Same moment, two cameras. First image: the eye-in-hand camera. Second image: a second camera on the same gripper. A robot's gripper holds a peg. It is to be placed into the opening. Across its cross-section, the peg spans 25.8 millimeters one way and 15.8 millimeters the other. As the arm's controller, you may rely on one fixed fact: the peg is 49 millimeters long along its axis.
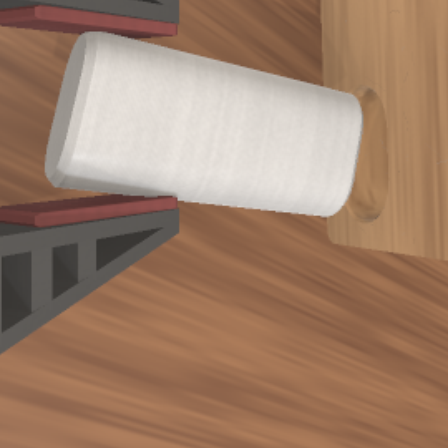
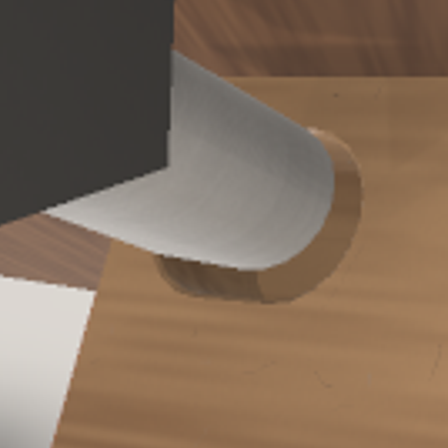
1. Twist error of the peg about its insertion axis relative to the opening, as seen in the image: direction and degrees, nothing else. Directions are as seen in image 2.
clockwise 3.3°

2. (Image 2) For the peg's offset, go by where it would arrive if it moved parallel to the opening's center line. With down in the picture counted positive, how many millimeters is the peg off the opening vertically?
-1 mm

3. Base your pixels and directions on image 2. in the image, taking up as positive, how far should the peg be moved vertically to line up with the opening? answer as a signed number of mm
-1 mm

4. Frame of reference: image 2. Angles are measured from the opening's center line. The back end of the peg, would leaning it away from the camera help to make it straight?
Yes
